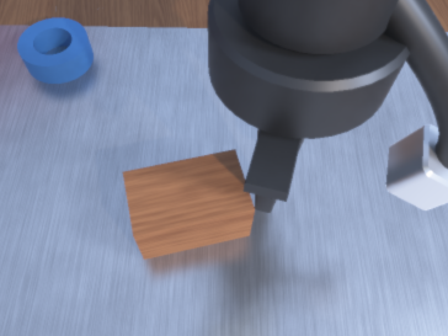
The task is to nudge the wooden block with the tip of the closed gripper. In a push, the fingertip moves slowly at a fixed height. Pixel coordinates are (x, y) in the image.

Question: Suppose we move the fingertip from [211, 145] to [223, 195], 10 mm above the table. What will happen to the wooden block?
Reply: It slides, and turns clockwise by about 30° (seen from above).
